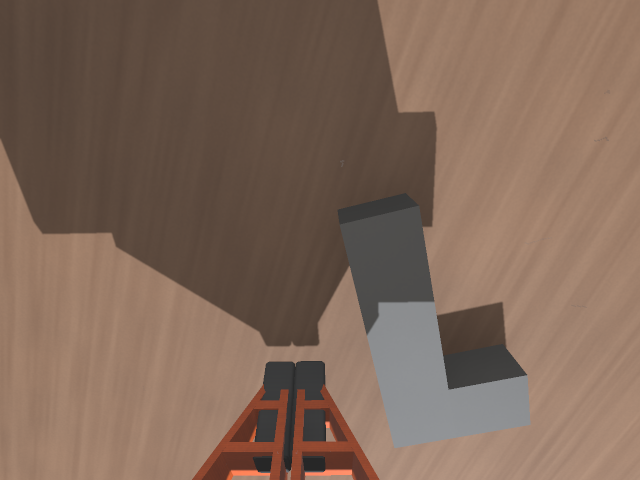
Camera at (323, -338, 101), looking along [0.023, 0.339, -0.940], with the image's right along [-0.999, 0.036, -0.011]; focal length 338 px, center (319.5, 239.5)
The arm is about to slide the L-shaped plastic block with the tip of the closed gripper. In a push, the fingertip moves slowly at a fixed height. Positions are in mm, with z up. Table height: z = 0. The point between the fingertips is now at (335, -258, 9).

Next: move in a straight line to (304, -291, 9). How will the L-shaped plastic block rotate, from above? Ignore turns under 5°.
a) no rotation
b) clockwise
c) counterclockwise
b
